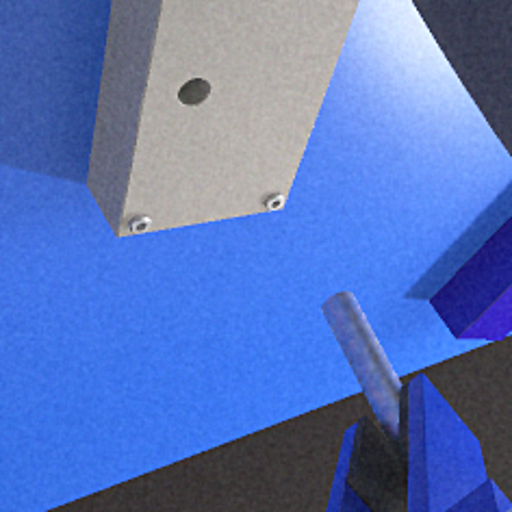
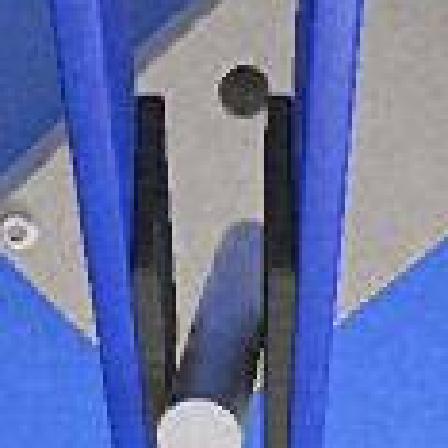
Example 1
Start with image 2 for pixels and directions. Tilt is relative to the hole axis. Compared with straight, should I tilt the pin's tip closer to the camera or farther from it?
Closer to the camera.
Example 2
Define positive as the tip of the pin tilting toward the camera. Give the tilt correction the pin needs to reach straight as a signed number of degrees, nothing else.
2
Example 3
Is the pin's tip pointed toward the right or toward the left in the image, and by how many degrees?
Toward the right, 5°
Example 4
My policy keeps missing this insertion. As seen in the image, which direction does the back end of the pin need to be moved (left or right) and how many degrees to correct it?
Right, 5 degrees
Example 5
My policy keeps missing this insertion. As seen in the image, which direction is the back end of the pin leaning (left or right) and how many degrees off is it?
Left, 5 degrees
